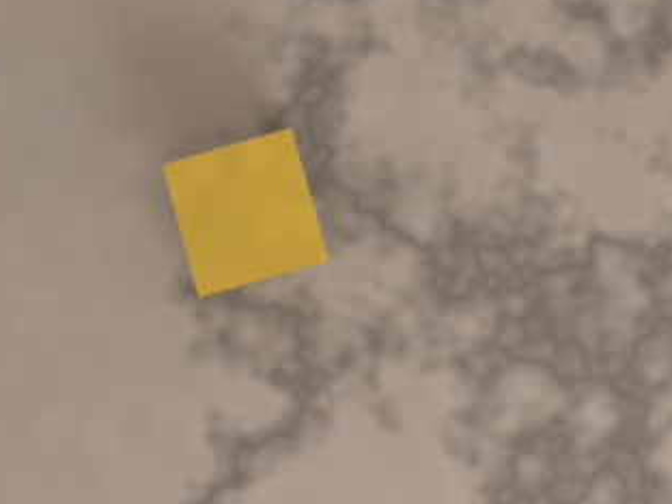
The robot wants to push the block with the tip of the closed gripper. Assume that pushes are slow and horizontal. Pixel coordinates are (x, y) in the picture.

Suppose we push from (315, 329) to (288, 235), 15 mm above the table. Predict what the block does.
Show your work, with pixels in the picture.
In the picture, it goes mostly up.
The center of mass is at (247, 212).
The push's line passes right of the center of mass.
Pushing up, right of the center of mass, turns it counterclockwise.
Answer: It slides, and turns counterclockwise by about 15° (seen from above).
